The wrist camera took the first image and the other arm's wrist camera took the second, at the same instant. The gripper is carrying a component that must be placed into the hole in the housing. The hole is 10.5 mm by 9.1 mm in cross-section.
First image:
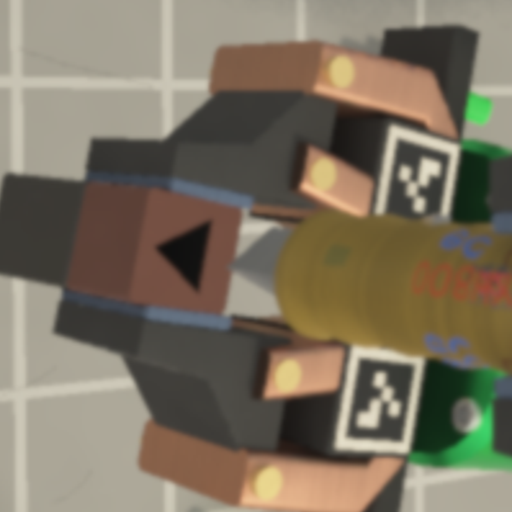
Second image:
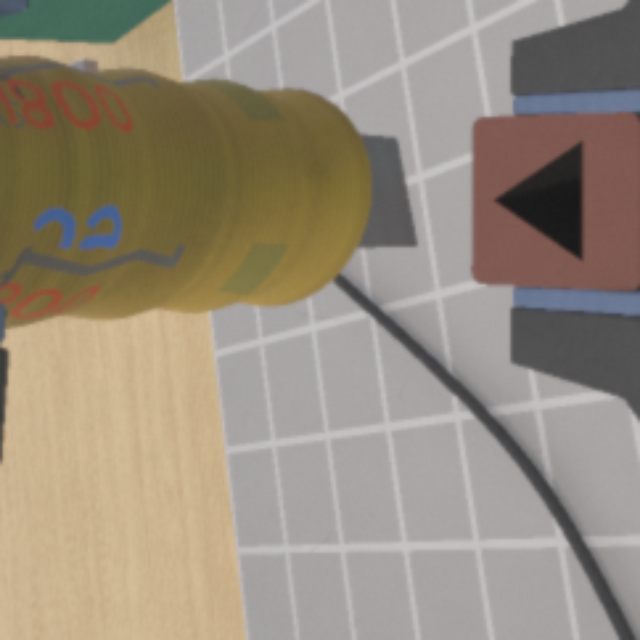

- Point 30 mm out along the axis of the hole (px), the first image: [352, 279]
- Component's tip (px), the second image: [384, 199]
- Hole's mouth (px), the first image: [188, 253]
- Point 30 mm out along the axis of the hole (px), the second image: [340, 198]
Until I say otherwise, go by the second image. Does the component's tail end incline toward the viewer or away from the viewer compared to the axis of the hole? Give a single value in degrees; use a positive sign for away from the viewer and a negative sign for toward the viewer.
+1
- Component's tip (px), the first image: [255, 263]
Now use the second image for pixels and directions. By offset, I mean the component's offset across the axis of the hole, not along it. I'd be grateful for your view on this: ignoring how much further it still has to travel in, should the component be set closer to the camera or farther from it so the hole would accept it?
closer
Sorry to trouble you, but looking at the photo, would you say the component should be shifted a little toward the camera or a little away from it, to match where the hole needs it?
toward
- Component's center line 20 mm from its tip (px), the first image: [376, 280]
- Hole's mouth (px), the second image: [552, 200]
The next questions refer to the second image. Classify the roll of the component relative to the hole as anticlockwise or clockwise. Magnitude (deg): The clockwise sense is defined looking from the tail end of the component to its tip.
14° anticlockwise
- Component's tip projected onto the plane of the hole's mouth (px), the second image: [505, 200]
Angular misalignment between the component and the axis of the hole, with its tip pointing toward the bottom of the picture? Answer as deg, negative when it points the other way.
0
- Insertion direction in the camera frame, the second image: [0.54, 0.08, 0.84]
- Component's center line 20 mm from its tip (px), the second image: [197, 195]
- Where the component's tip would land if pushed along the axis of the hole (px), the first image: [160, 248]
